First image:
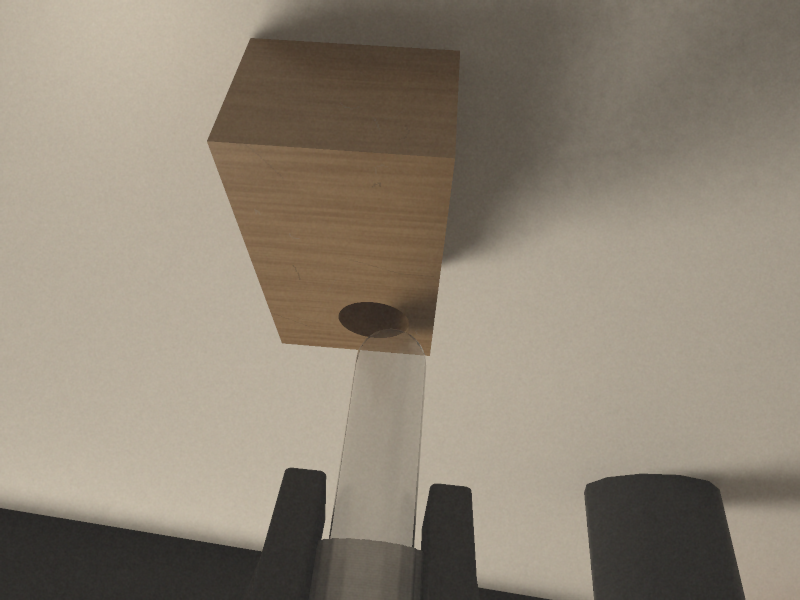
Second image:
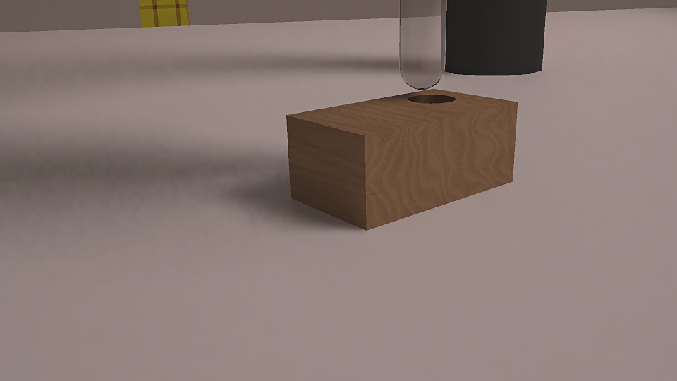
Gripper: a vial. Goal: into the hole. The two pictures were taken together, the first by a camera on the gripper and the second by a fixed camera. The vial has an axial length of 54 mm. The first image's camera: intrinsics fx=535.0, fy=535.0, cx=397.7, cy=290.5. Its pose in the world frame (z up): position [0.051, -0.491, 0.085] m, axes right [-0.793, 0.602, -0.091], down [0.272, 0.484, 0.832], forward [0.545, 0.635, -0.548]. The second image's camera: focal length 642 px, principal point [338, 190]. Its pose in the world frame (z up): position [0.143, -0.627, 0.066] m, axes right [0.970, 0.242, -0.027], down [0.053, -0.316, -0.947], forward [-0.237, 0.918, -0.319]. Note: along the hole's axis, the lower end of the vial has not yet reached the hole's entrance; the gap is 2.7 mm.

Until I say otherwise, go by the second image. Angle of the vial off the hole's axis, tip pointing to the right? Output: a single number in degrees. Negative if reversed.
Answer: 0
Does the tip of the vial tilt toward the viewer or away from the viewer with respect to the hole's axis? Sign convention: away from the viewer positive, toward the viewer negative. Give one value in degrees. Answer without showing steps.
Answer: 0
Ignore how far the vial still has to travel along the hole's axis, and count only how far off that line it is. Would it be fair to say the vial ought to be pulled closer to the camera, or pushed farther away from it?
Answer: pulled
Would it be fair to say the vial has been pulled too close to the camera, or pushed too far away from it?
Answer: pushed
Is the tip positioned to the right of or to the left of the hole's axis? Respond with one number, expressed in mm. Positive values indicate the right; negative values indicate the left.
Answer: -3.3
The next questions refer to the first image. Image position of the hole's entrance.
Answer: [373, 320]
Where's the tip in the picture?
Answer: [394, 333]
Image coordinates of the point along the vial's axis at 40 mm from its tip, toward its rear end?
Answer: [372, 533]
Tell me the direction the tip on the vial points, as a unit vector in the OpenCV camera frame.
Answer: [0.09, -0.83, 0.55]
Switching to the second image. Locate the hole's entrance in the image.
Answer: [431, 98]
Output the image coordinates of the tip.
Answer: [421, 89]
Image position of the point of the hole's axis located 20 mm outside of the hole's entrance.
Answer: [432, 36]
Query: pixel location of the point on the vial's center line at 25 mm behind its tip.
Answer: [422, 10]
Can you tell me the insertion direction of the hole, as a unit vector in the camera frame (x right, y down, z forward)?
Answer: [0.03, 0.95, 0.32]
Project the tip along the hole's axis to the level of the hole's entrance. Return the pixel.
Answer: [421, 97]
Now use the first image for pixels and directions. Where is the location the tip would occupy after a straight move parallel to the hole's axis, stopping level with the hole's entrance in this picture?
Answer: [395, 323]
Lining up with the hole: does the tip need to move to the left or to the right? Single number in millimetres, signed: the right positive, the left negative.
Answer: -4.8
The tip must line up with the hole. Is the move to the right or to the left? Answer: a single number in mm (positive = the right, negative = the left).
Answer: -4.8
